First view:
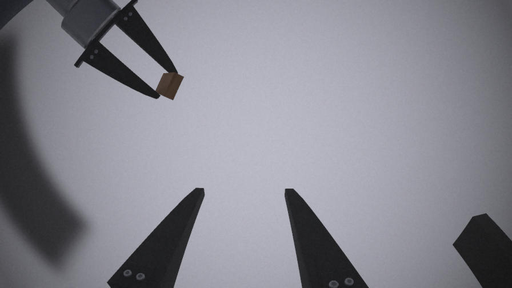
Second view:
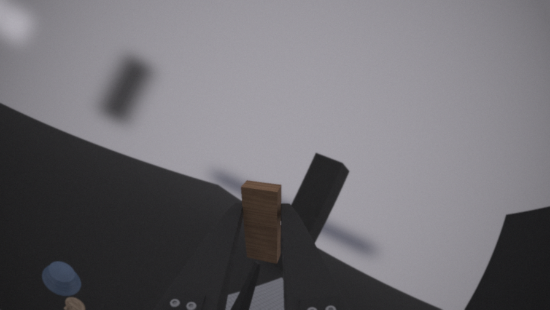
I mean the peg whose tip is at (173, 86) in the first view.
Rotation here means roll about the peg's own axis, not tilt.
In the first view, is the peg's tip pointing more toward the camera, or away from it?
Toward
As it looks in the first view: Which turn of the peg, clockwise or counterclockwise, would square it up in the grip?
Clockwise
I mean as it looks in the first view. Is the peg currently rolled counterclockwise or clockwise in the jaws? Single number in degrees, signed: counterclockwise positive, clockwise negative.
15.9
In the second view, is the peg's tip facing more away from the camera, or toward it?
Away
